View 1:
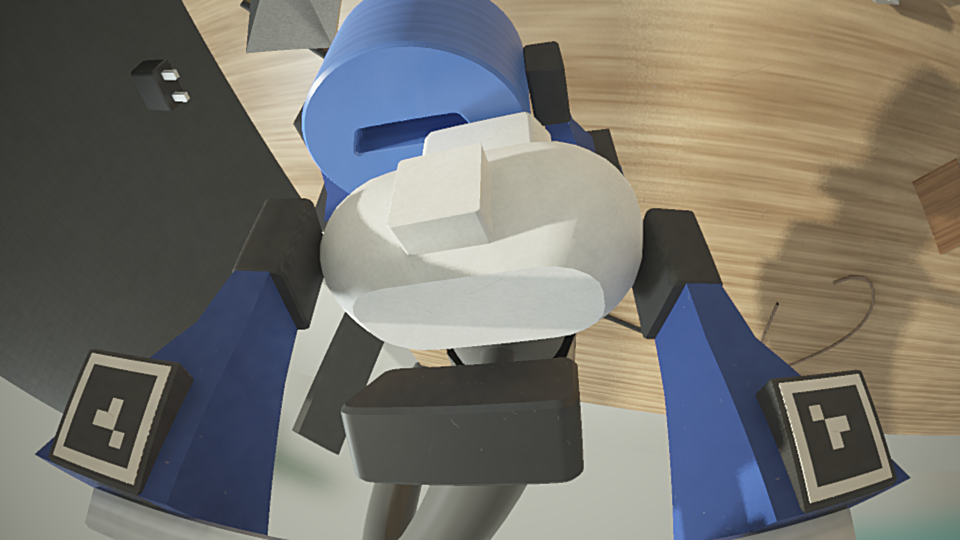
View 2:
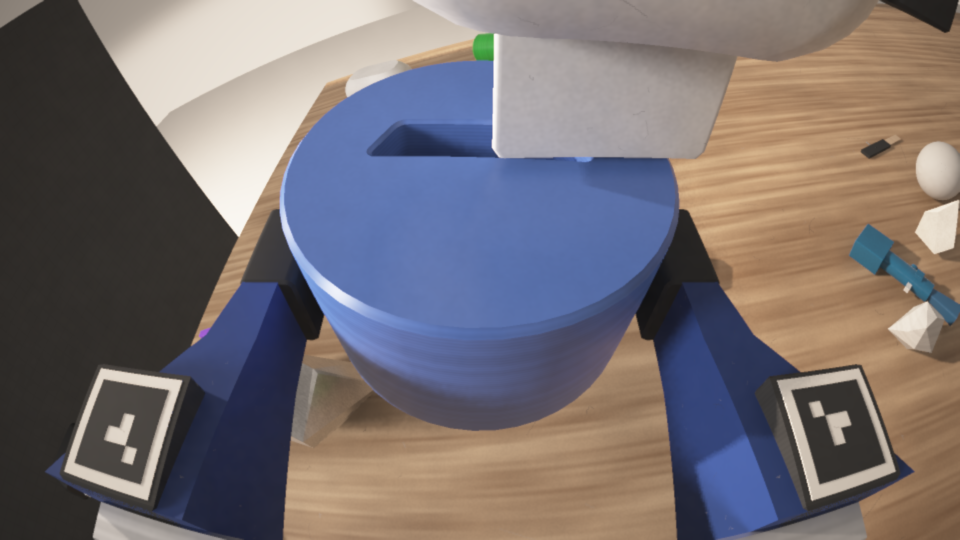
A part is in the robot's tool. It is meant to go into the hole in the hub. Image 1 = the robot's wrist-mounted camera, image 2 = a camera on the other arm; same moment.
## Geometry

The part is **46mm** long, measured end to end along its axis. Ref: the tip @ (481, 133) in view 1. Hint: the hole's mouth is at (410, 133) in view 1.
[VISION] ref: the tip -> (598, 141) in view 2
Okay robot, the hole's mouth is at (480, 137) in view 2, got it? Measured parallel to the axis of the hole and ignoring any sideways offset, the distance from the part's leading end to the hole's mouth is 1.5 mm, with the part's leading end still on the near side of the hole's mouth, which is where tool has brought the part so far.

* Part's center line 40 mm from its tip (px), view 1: (477, 285)
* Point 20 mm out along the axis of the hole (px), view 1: (399, 199)
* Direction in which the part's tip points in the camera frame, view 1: [0.02, -0.83, 0.55]
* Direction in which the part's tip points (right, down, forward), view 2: [0.00, 0.62, 0.78]
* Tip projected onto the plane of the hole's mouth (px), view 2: (597, 150)
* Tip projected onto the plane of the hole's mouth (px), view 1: (481, 129)
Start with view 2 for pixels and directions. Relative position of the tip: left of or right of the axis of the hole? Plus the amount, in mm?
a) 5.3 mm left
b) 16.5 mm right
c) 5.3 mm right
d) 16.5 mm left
b
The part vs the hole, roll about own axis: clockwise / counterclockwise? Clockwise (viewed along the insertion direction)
Counterclockwise
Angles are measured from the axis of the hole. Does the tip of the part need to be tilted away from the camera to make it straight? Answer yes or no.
yes
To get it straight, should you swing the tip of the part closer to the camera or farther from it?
farther
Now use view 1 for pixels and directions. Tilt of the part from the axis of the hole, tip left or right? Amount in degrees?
Right, 0.7 deg
